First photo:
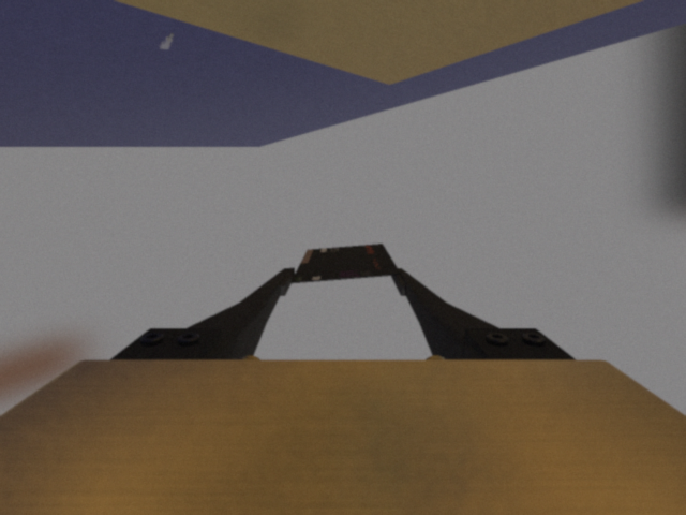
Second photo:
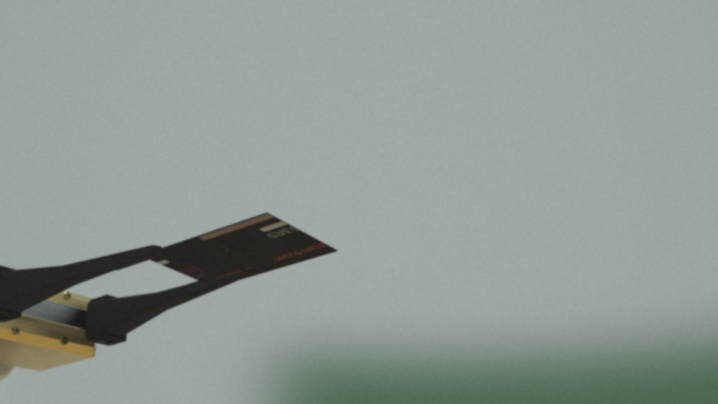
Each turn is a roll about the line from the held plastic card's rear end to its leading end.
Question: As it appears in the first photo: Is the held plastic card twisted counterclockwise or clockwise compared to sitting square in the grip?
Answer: counterclockwise
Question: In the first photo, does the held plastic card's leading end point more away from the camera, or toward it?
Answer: away
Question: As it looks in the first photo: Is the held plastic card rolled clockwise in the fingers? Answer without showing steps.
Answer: no
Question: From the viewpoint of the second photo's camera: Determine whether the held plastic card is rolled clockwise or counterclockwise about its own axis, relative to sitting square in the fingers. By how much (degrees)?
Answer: clockwise, 5°
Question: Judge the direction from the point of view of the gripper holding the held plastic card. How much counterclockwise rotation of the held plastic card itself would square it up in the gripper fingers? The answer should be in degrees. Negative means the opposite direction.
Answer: -5
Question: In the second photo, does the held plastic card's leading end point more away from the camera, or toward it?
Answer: toward
